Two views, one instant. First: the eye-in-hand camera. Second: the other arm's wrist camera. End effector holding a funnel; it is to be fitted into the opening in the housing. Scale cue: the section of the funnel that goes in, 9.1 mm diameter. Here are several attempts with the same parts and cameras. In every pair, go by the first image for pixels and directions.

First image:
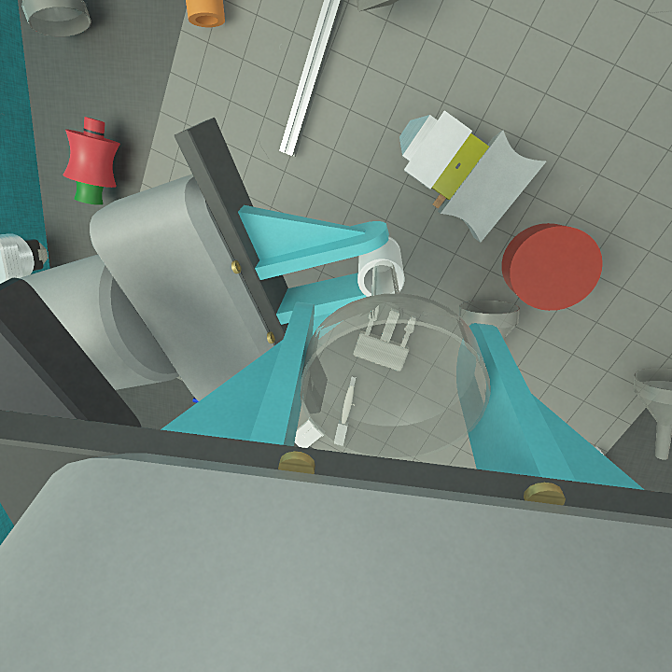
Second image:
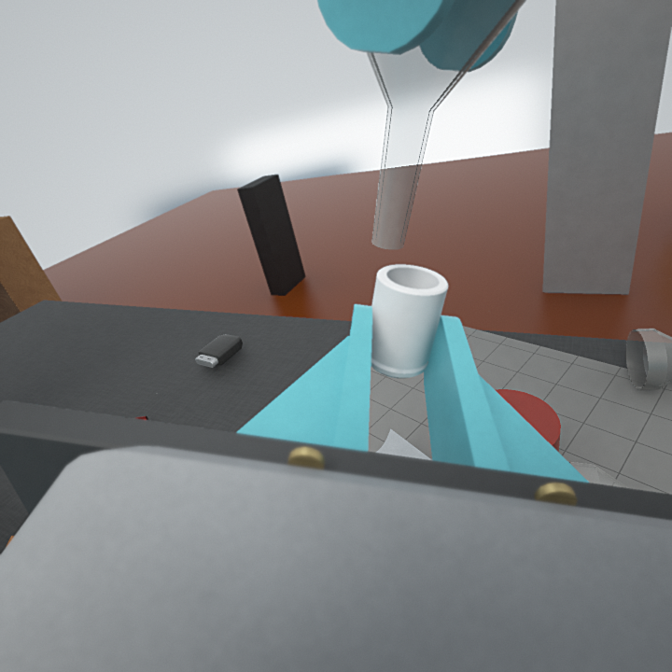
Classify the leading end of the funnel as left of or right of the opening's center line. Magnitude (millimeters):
1.2 mm right
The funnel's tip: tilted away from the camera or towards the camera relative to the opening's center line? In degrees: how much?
0°
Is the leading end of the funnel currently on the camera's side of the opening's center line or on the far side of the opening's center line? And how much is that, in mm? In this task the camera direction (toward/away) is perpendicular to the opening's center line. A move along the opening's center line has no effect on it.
7.2 mm to the camera's side
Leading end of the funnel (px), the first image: (384, 270)
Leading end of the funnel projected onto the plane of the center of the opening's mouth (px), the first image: (383, 262)

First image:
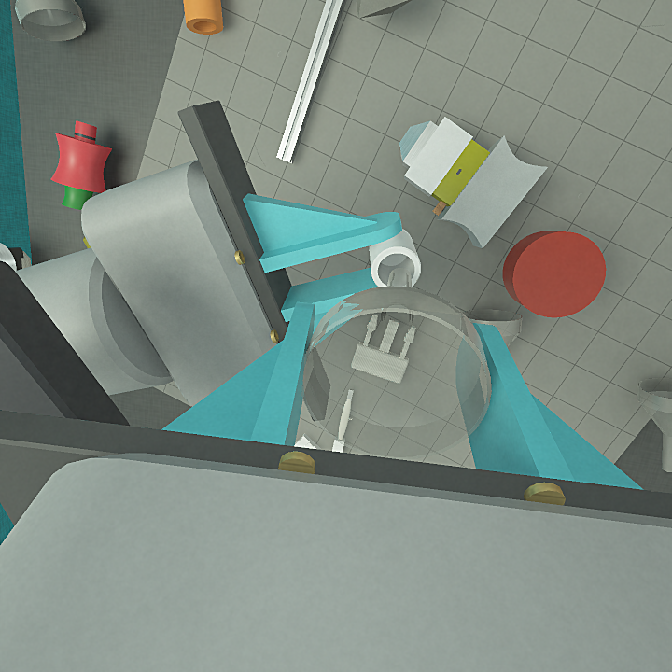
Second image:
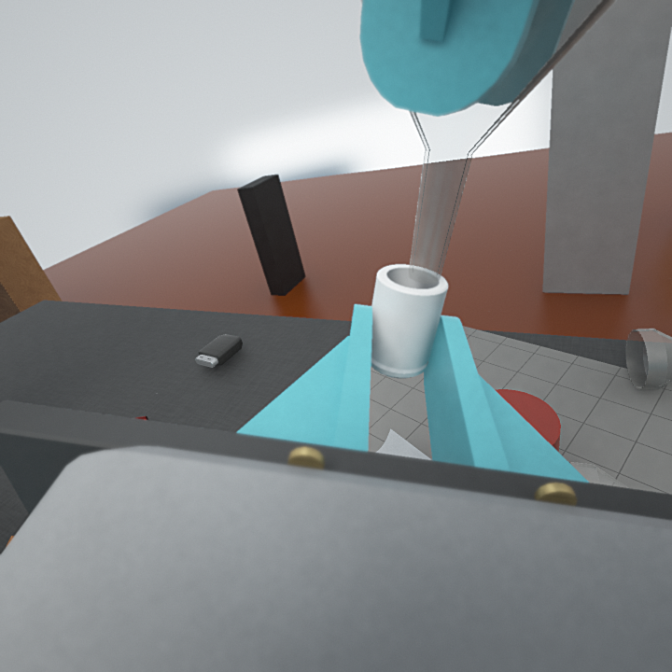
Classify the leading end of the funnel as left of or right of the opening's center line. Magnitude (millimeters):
0.7 mm right
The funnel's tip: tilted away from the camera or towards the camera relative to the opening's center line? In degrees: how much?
3° away
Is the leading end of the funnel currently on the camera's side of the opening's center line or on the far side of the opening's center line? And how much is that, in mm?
2.6 mm to the far side
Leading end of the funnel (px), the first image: (400, 277)
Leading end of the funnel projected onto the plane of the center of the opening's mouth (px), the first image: (399, 277)
